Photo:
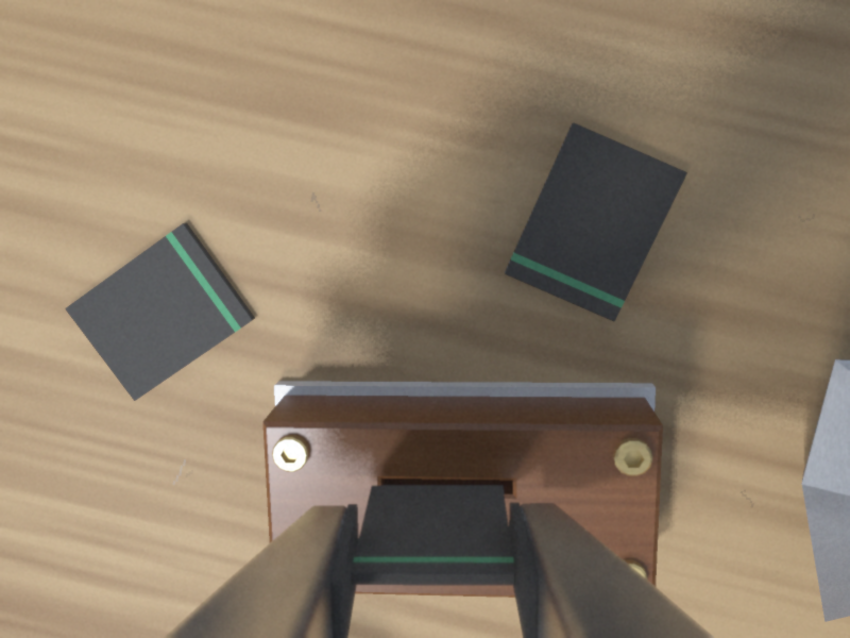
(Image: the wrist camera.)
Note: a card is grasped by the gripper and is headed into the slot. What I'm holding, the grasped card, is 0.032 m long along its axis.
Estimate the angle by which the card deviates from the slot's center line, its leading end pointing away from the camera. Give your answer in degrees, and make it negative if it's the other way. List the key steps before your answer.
Leading end at [437, 490]
30 mm back along its center line: [433, 572]
If it were straight, that would be at [425, 571]
The difference has a component of 0.3 px further from the camera
At about 6.19 px/mm, that's 0.3 / 6.19 = 0.0 mm
Its back end leans asin(0.0 / 30) = 0° that way
Answer: 0
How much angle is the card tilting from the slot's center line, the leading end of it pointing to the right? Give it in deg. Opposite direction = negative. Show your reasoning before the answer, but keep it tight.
Leading end at [437, 490]
30 mm back along its center line: [433, 572]
If it were straight, that would be at [425, 571]
The difference has a component of 7.5 px to the right
At about 6.76 px/mm, that's 7.5 / 6.76 = 1.1 mm
Its back end leans asin(1.1 / 30) = 2° that way, so its leading end points to the left
Answer: -2
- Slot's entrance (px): [446, 487]
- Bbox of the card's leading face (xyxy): [371, 484, 502, 495]
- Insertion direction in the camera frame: [0.07, -0.20, 0.98]
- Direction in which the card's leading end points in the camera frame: [0.03, -0.21, 0.98]
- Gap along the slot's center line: 2.5 mm
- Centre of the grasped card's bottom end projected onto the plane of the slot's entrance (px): [437, 484]
